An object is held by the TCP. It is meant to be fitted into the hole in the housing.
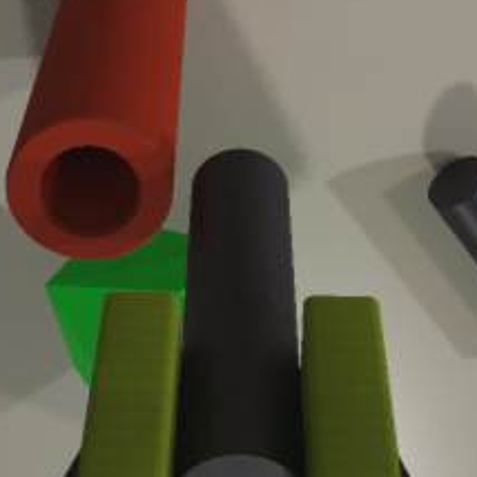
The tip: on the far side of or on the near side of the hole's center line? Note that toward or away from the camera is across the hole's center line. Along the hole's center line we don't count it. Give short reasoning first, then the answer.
Tip at (239, 190), hole at (88, 191)
Gap along the axis ≈ 0.4 mm
Pushed straight in, it lands at (239, 188)
Its miss has a component of 14.0 px to the near side
Scale that way ≈ 6.93 px/mm
Offset = 14.0 / 6.93 = 2.0 mm
Answer: near side
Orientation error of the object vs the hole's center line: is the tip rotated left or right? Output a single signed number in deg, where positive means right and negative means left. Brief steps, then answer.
Tip at (239, 190)
30 mm back along its center line: (239, 373)
If it were straight, that would be at (243, 366)
The difference has a component of 3.2 px left
At about 10.01 px/mm, that's 3.2 / 10.01 = 0.3 mm
Its rear end leans asin(0.3 / 30) = 1° that way, so its tip points right
Answer: 1
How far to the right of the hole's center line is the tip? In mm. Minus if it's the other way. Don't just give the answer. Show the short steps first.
Tip at (239, 190), hole at (88, 191)
Gap along the axis ≈ 0.4 mm
Pushed straight in, it lands at (239, 188)
Its miss has a component of 150.3 px right
Scale that way ≈ 8.03 px/mm
Offset = 150.3 / 8.03 = 18.7 mm
Answer: 18.7
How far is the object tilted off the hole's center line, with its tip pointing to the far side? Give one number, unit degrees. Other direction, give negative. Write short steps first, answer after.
If it were straight, the object would be seen about 34° from end-on
It's seen about 36° from end-on
Its rear end leans 36 - 34 = 2° to the far side, so its tip points to the near side
Answer: -2
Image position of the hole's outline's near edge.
(91, 147)
